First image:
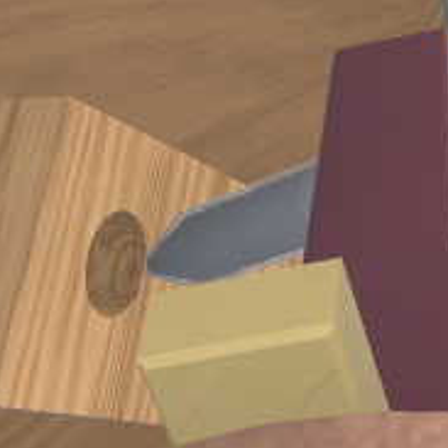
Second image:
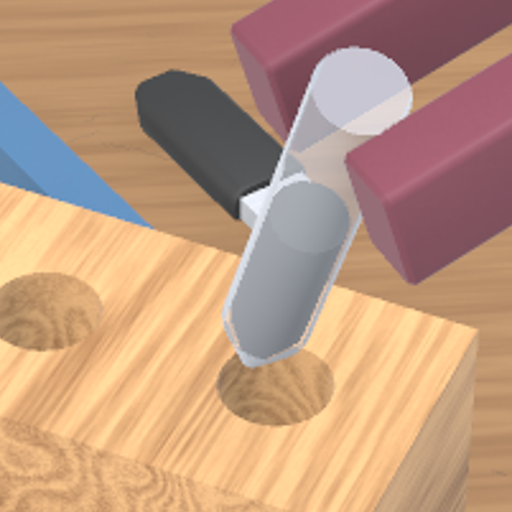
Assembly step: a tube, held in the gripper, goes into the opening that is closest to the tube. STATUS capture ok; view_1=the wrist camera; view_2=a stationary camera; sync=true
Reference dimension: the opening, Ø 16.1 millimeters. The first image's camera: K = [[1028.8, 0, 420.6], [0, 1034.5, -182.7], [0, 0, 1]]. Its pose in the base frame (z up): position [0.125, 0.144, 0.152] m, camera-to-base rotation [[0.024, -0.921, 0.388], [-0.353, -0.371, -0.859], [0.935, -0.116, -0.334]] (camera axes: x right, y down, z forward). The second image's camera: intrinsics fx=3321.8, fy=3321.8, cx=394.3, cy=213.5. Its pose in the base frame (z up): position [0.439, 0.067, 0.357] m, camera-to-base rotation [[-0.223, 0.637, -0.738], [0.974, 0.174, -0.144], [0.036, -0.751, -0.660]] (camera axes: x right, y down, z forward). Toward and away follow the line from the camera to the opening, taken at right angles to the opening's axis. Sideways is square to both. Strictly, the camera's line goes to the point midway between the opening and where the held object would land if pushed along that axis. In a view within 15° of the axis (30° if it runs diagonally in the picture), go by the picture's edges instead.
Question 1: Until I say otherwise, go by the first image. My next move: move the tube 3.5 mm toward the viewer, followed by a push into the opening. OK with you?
No. Tilt the tube's tail end 14 degrees toward the bottom of the picture and 16 degrees away from the viewer, pivoting on its tip. Then make that move, and slide it straight in.

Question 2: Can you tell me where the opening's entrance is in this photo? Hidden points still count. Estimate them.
(116, 263)

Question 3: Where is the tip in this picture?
(149, 265)

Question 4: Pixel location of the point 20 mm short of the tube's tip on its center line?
(235, 234)

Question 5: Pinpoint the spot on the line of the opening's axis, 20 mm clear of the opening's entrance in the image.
(222, 266)

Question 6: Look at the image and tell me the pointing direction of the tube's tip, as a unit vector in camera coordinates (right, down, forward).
[-0.79, 0.44, 0.43]

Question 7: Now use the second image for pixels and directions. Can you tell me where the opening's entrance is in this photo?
(275, 384)

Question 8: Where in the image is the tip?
(251, 357)

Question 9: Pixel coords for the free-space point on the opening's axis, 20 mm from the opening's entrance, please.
(277, 276)

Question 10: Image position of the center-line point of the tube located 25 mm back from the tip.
(288, 268)

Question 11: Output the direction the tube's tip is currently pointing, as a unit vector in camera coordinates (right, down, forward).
[-0.23, 0.50, 0.84]

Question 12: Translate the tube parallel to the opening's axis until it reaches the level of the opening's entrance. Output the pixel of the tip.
(251, 378)

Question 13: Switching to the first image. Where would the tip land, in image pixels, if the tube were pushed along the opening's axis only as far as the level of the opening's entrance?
(129, 265)

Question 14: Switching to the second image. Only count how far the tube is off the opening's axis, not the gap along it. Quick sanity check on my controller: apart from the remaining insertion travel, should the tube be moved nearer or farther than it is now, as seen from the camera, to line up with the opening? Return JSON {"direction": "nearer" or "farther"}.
{"direction": "nearer"}

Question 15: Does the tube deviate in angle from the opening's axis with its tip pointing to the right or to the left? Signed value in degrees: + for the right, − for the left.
-11
